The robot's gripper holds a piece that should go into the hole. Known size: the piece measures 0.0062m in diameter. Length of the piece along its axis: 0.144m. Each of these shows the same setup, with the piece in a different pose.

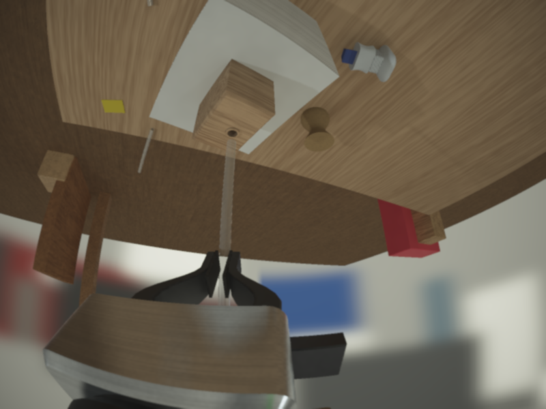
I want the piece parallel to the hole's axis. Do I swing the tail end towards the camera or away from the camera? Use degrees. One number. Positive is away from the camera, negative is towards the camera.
0
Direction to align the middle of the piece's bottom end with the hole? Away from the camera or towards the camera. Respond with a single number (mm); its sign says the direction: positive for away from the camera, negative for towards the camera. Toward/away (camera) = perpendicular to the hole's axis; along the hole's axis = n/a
0.0
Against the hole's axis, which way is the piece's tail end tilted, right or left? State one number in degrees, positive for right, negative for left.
0
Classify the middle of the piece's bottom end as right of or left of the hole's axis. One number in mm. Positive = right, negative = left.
0.0
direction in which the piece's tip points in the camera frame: [-0.03, -0.90, 0.43]

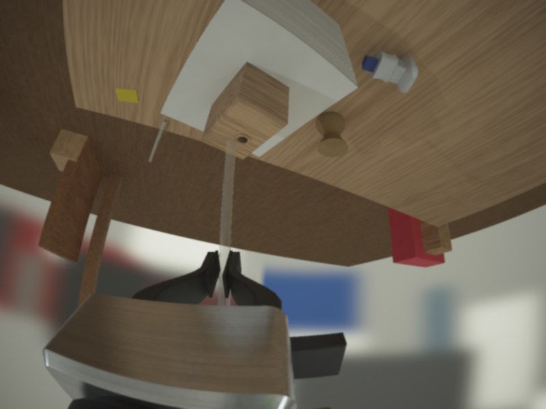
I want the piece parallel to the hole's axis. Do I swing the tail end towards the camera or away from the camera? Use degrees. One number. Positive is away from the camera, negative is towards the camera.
3
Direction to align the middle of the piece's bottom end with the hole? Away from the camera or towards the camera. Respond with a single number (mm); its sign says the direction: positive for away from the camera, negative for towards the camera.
-2.0
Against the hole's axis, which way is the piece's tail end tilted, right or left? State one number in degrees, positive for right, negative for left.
5
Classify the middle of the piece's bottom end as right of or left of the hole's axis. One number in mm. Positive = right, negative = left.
-7.0
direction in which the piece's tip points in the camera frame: [-0.03, -0.90, 0.43]

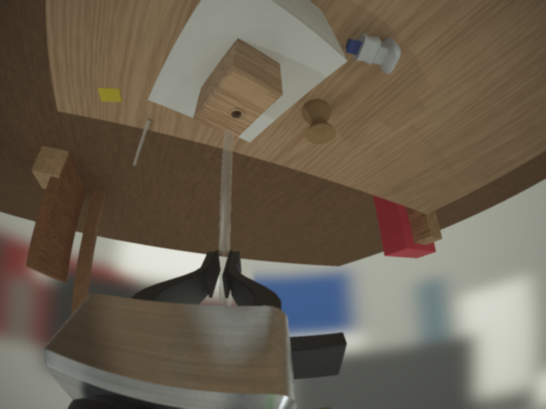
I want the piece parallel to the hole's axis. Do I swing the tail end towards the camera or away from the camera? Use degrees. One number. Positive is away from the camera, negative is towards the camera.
-8
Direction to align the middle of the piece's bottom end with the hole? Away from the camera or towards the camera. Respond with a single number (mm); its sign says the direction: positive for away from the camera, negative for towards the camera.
-4.3
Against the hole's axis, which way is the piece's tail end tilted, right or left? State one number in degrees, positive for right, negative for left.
2
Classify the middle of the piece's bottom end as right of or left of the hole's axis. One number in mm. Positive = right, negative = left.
-3.7
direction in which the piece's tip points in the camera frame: [-0.03, -0.95, 0.30]

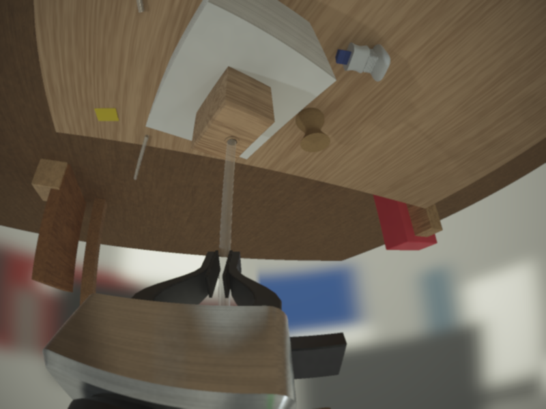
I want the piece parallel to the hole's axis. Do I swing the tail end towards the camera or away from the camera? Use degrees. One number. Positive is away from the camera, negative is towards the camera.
0
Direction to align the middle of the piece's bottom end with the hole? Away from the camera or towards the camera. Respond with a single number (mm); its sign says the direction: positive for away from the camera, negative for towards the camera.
3.0
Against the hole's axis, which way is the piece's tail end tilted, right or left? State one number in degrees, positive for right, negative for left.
-3
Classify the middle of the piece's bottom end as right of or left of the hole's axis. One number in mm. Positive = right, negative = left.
-0.3
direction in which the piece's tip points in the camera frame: [-0.03, -0.90, 0.43]

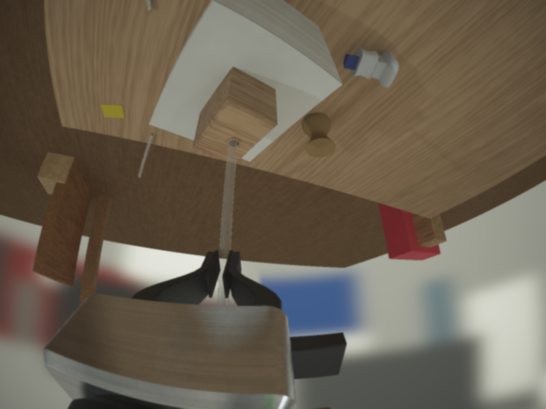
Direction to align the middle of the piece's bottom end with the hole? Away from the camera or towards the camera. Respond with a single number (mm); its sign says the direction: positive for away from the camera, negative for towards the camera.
1.3
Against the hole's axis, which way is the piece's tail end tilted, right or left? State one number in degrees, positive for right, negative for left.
-1
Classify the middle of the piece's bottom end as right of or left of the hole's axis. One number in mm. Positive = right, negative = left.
-0.5
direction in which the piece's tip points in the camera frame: [-0.02, -0.90, 0.44]

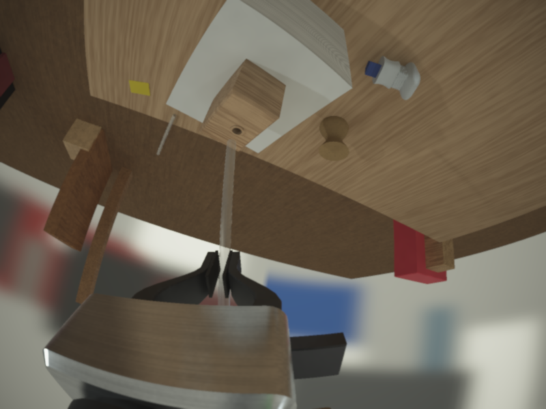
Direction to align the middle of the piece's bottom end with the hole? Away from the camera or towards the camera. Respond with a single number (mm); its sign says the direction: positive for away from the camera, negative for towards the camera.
2.5
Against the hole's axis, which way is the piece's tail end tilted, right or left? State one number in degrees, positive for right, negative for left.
10
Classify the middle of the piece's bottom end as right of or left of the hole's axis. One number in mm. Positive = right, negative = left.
-1.3
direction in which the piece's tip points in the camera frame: [-0.03, -0.90, 0.43]

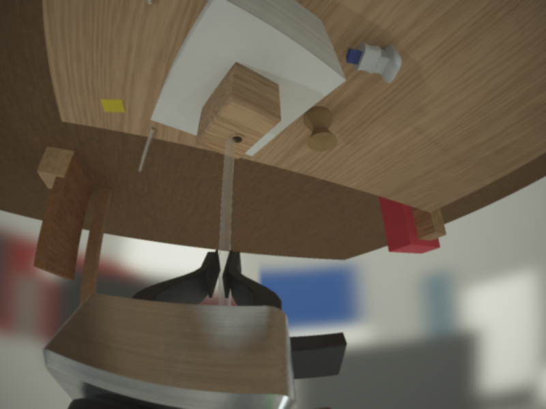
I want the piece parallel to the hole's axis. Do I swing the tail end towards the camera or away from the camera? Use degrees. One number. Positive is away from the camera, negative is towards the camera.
1
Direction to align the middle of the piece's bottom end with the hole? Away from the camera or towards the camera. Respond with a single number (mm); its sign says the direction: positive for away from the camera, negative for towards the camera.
0.2
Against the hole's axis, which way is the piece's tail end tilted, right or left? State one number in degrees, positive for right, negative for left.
0
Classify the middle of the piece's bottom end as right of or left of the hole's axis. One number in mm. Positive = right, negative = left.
-4.3
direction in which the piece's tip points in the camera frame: [-0.03, -0.91, 0.42]

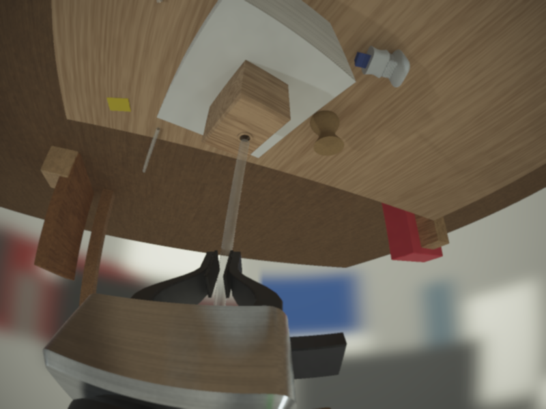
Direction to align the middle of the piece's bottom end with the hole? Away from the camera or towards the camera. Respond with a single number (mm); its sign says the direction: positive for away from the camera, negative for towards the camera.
-3.0
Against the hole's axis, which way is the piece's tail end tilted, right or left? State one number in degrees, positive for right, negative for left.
-5
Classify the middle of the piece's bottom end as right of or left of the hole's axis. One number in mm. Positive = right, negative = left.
0.2
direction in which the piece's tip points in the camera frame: [0.08, -0.90, 0.43]
